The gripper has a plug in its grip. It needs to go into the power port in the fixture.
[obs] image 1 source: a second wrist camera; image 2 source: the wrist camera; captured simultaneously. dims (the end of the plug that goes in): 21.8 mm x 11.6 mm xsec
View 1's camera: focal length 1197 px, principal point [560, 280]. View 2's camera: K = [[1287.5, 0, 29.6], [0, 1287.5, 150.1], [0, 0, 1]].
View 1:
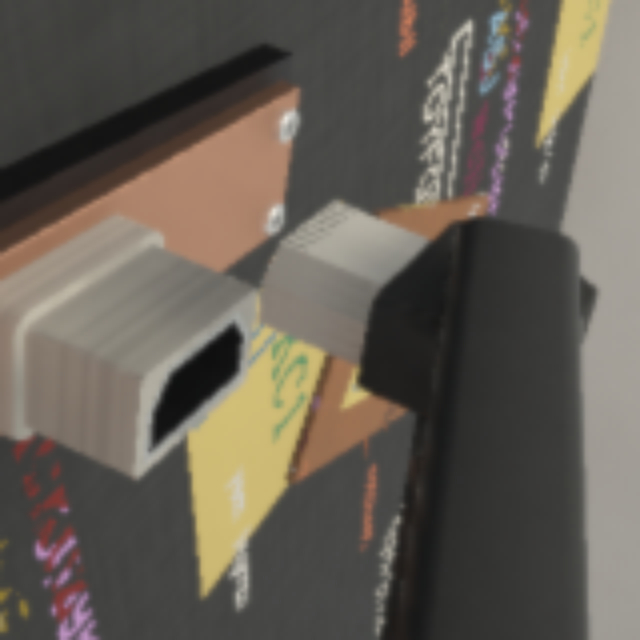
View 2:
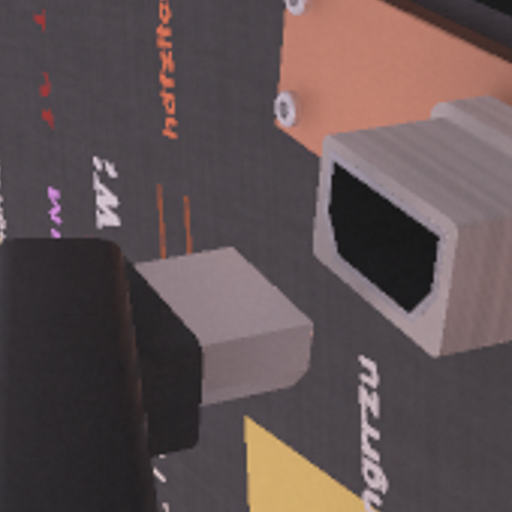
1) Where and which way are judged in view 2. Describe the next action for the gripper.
Shift the plug 0.0073 m up in the image and 0.0207 m toward the camera. Then push it straight in.

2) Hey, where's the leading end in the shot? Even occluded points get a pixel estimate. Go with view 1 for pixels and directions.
[301, 255]

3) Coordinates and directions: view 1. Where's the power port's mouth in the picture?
[199, 379]

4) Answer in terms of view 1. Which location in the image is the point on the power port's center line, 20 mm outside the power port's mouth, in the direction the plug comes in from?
[323, 434]

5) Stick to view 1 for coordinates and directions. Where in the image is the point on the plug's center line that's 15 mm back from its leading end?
[394, 293]

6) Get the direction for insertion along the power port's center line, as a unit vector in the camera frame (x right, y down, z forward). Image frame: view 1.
[-0.91, -0.37, 0.17]

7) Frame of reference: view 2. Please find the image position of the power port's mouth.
[378, 240]

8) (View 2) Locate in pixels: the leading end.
[268, 319]

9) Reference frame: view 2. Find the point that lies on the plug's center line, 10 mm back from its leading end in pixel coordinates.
[202, 333]

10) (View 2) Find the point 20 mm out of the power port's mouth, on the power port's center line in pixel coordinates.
[233, 267]

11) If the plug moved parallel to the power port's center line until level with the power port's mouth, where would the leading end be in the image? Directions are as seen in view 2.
[309, 311]

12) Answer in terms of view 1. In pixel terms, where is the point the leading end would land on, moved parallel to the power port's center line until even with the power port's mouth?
[263, 238]
